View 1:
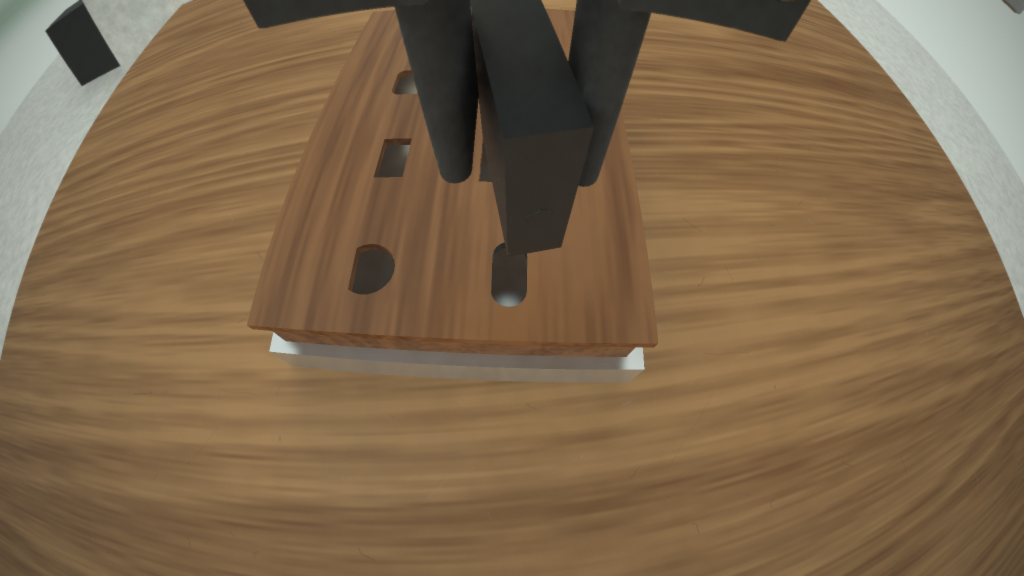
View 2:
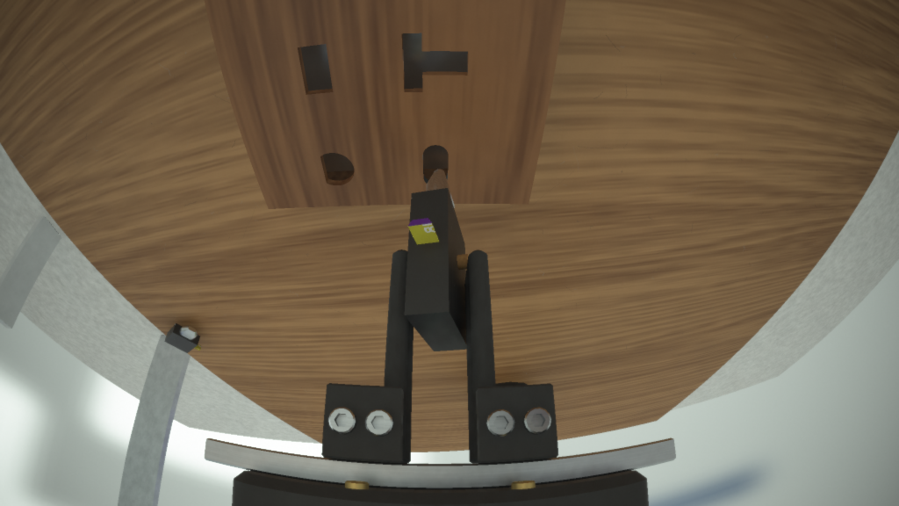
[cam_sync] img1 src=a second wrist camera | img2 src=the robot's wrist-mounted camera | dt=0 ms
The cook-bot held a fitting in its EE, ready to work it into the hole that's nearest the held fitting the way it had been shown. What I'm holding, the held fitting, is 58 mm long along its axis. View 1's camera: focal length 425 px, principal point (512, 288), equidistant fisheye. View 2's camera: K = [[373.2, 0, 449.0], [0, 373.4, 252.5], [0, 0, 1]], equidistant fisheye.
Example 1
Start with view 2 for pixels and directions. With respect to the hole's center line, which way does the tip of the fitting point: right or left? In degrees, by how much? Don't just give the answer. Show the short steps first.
Tip at (440, 177)
50 mm back along its center line: (440, 309)
If it were straight, that would be at (444, 295)
The difference has a component of 4.4 px left
At about 3.69 px/mm, that's 4.4 / 3.69 = 1.2 mm
Its tail end leans asin(1.2 / 50) = 1° that way, so its tip points right
So: 1° right
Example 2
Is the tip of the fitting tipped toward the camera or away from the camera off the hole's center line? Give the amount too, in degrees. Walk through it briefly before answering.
Tip at (440, 177)
50 mm back along its center line: (440, 309)
If it were straight, that would be at (444, 295)
The difference has a component of 15.9 px away from the camera
At about 2.04 px/mm, that's 15.9 / 2.04 = 7.8 mm
Its tail end leans asin(7.8 / 50) = 9° that way, so its tip points toward the camera
So: 9° toward
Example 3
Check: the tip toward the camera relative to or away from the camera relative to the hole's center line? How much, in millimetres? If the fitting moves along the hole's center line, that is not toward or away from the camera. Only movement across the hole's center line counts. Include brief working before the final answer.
View 2: tip at (440, 177), hole at (435, 166)
View 1: tip at (518, 225), hole at (509, 272)
Let g be the gap along the axis, d the offset away from view 2's camera, and s the offset to the right in view 2
s ≈ 1.9 mm
In view 2 it looks 4.0 mm out along the axis: 0.58 g + 0.81 d - 0.01 s = 4.0
In view 1 it looks 12.0 mm out along the axis: 0.47 g - 0.88 d + 0.02 s = 12.0
Solving: g = 14.8 mm, d = -5.7 mm
So: 5.7 mm toward
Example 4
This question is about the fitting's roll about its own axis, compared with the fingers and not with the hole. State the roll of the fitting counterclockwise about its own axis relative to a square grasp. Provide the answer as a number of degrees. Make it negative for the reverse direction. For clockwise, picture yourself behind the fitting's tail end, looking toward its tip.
13
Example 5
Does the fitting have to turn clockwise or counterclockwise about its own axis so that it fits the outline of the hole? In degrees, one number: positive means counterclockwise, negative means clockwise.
-13
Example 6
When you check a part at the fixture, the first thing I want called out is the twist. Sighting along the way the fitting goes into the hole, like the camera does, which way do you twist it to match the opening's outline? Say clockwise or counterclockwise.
clockwise
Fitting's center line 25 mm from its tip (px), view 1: (519, 173)
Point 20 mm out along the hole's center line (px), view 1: (511, 233)
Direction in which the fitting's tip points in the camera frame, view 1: [0.00, 0.29, 0.96]
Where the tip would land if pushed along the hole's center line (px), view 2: (440, 154)
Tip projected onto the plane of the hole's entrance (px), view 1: (516, 255)
